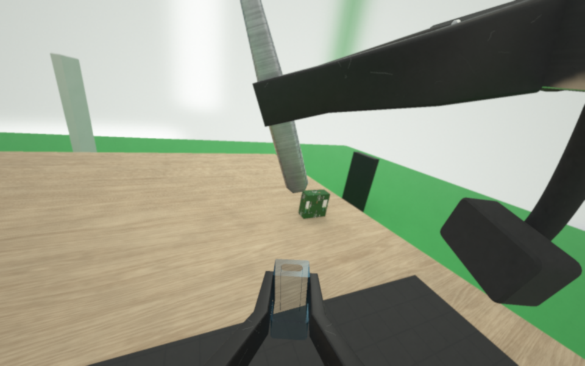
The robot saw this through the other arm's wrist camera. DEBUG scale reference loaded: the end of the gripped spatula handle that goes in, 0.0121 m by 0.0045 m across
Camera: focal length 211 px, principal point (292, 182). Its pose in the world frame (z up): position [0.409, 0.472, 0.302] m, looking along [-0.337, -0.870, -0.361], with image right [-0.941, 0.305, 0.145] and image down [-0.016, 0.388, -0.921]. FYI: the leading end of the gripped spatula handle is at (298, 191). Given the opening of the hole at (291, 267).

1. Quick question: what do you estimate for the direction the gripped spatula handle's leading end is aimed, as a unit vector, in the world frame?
[-0.38, 0.00, -0.92]
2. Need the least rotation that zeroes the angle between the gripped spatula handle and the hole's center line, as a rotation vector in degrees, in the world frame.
[2, -17, -1]
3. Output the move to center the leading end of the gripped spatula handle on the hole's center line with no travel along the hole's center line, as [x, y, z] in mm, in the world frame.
[2.6, 2.0, -0.2]
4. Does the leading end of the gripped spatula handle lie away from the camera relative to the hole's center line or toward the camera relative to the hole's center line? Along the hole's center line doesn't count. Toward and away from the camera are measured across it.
away
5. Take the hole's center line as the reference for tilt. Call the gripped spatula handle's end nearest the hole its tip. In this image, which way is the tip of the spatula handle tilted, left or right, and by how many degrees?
Right, 14.8 degrees
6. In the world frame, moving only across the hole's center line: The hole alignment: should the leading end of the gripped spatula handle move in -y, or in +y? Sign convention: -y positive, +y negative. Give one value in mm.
-2
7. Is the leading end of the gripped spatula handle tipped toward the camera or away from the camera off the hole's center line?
away
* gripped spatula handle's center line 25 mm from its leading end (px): (287, 146)
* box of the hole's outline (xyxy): [280, 263, 302, 271]
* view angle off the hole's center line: 46.9 degrees
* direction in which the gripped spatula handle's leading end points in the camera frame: [0.23, 0.86, 0.47]
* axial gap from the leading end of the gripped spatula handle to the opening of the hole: 49 mm
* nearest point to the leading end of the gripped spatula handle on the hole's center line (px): (295, 193)
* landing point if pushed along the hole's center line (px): (294, 264)
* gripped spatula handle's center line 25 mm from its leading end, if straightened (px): (301, 143)
